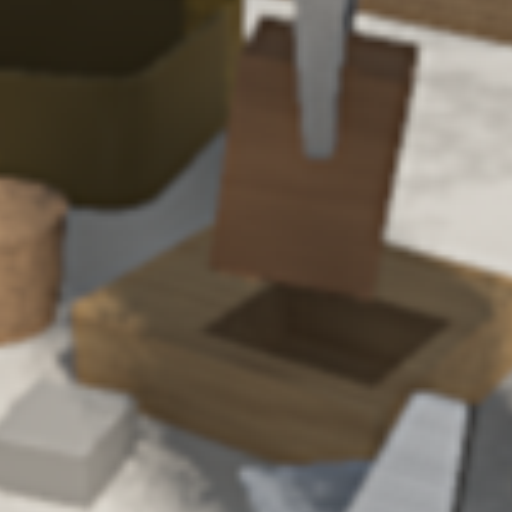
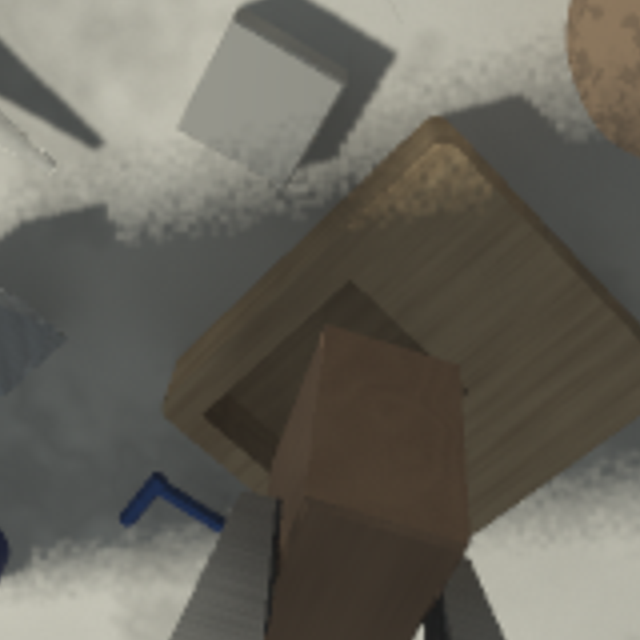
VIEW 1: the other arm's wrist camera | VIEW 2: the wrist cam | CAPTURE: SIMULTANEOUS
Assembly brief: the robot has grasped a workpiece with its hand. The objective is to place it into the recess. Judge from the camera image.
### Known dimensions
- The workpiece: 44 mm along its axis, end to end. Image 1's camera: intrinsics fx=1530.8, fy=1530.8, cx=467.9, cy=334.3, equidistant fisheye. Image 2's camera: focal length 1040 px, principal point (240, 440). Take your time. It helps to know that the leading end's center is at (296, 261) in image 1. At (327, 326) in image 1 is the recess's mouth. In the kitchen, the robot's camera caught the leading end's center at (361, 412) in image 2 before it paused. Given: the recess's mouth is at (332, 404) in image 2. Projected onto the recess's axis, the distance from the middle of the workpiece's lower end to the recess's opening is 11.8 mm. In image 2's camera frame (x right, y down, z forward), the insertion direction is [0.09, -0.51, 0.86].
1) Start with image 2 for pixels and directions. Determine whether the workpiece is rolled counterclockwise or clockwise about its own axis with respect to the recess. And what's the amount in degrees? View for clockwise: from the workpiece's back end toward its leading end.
27° counterclockwise
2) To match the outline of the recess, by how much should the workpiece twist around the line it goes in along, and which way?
Clockwise, 27°.
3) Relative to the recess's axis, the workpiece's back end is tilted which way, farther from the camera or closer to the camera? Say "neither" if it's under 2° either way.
Farther
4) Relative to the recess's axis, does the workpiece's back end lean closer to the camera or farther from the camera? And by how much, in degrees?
8° farther
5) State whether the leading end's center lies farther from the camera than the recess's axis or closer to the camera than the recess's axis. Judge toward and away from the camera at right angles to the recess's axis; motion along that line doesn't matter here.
Closer
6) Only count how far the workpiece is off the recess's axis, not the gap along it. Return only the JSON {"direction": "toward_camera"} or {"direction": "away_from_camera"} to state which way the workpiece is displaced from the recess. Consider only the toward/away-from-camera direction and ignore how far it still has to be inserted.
{"direction": "toward_camera"}
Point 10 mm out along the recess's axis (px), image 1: (327, 279)
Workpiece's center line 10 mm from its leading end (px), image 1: (304, 213)
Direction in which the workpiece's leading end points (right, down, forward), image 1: [-0.20, 0.86, 0.46]
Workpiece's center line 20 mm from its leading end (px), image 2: (356, 488)
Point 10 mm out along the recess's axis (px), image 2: (331, 431)
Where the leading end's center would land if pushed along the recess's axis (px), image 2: (361, 381)
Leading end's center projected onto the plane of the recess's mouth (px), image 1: (296, 316)
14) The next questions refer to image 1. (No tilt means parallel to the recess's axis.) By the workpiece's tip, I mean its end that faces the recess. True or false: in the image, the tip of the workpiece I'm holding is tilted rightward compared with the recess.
False
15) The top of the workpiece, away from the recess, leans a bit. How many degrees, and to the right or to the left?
8° to the right
